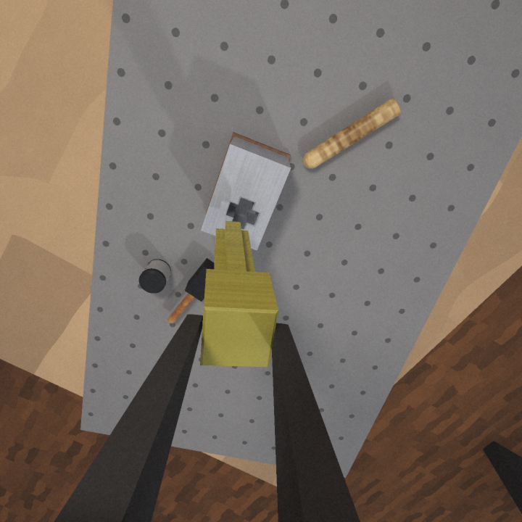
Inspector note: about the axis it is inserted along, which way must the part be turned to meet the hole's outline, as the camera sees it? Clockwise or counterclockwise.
clockwise
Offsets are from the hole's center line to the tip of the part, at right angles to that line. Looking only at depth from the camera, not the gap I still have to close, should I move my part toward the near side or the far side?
Toward the near side.
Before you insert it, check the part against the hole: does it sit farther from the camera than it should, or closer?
Farther
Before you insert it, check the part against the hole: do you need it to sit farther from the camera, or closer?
Closer
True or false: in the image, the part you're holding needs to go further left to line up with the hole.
False
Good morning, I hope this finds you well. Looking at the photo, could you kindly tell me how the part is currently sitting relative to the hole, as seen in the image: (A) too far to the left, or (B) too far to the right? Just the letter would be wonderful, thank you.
A
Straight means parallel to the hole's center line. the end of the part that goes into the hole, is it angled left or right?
left
